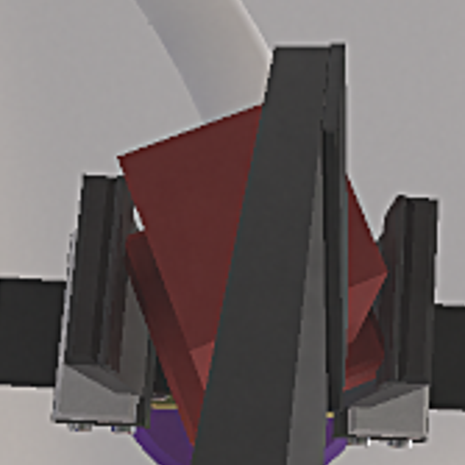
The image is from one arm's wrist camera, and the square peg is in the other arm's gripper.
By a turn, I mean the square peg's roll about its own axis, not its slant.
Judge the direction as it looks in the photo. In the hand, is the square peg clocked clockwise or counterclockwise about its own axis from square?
counterclockwise
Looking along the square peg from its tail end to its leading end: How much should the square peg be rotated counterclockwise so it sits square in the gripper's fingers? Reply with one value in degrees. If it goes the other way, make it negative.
25
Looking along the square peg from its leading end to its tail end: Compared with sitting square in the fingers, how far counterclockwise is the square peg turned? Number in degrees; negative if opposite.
25
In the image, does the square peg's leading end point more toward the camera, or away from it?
toward
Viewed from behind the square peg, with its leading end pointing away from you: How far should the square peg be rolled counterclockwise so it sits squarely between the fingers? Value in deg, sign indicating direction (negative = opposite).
25
